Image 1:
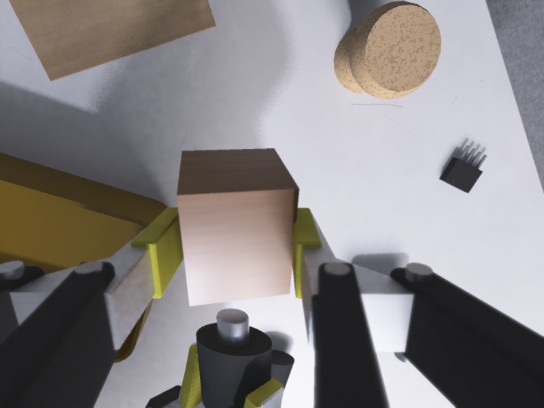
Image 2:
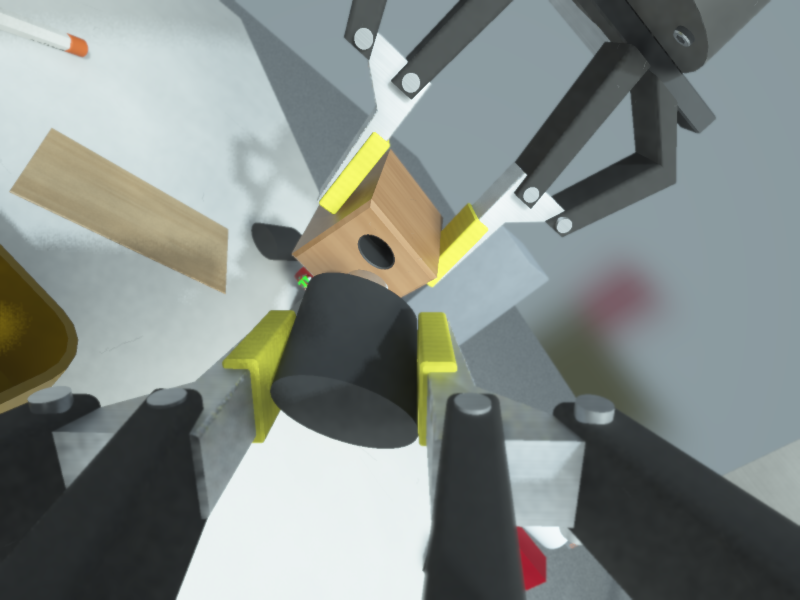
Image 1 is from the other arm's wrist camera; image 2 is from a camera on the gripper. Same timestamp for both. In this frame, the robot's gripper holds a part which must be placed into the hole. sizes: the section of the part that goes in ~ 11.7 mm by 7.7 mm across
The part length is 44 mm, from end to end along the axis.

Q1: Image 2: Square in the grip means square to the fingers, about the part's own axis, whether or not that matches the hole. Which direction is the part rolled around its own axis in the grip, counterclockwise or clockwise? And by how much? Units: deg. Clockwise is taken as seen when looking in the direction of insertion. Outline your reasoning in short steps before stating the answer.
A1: Across its leading end, its midline runs from (347, 274) to (386, 292)
Square in the fingers, that would run from (346, 283) to (388, 283)
So it's rolled about 28° clockwise
Final answer: 28° clockwise

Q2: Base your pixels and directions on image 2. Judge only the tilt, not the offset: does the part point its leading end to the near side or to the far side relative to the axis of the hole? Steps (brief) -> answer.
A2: If it were straight, the part would be seen about 38° from end-on
It's seen about 32° from end-on
Its rear end leans 38 - 32 = 6° to the near side, so its leading end points to the far side
Final answer: far side

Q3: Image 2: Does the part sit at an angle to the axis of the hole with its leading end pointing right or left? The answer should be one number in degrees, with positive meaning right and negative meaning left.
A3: -4

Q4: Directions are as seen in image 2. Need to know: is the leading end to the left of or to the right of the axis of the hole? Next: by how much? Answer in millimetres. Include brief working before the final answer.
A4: Leading end at (367, 283), hole at (376, 252)
Gap along the axis ≈ 15.0 mm
Pushed straight in, it lands at (376, 252)
Its miss has a component of 0.1 px right
Scale that way ≈ 3.53 px/mm
Offset = 0.1 / 3.53 = 0.0 mm
Final answer: 0.0 mm

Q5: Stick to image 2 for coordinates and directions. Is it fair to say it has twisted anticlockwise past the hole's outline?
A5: Yes

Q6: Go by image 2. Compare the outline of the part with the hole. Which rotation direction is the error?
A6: Counterclockwise
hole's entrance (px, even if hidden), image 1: (231, 283)
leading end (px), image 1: (232, 315)
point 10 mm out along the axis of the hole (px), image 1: (232, 305)
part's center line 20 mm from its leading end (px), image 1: (234, 357)
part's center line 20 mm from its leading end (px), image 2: (359, 331)
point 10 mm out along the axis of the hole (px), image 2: (370, 272)
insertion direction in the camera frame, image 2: [0.12, -0.62, 0.78]
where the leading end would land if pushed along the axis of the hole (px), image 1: (231, 283)

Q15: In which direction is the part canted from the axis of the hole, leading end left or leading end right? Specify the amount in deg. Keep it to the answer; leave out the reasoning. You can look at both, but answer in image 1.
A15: 0°
